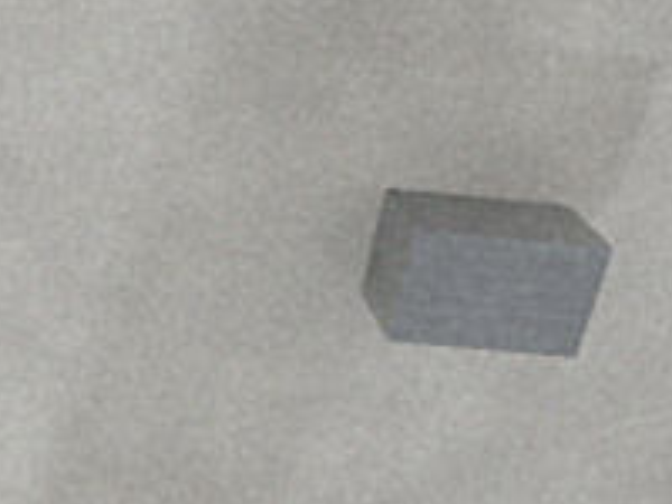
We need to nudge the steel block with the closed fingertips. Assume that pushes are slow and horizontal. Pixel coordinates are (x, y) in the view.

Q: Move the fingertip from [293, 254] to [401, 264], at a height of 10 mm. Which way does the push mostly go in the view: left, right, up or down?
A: right

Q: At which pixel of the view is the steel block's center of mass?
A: [479, 271]

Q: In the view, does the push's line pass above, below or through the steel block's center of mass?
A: Through it

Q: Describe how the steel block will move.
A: It slides along with almost no turn.
